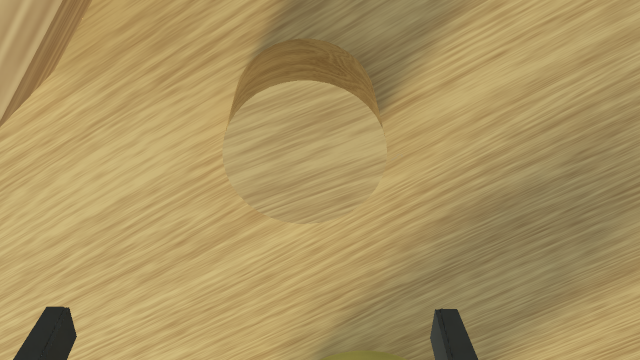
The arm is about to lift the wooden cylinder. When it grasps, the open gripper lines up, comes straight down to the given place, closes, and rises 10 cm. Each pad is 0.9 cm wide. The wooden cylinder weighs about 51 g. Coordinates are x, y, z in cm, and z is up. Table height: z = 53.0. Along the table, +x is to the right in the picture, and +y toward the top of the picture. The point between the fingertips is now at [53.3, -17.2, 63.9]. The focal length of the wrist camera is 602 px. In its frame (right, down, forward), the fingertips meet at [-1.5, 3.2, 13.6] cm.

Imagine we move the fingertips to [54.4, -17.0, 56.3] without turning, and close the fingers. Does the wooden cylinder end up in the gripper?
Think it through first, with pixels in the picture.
Open fingertips: [178, 148] and [423, 151]
Their height above the table: 3.3 cm
Way in: clear.
The fingers overlap it by 0.5 cm from their tips.
Width at the pads: 5.2 cm
Once gripped, the pads press on it head-on.
Weight: about 51 g
Center of mass: [305, 130], 0.0 cm horizontally from the middle of where it's gripped
The pads can hold that.
Answer: Yes

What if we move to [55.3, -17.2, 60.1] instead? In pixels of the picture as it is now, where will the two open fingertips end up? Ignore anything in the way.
[188, 220] and [475, 223]

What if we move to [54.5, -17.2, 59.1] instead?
[167, 201] and [442, 204]

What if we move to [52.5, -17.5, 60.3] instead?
[86, 235] and [377, 238]

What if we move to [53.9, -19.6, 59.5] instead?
[155, 273] and [417, 275]
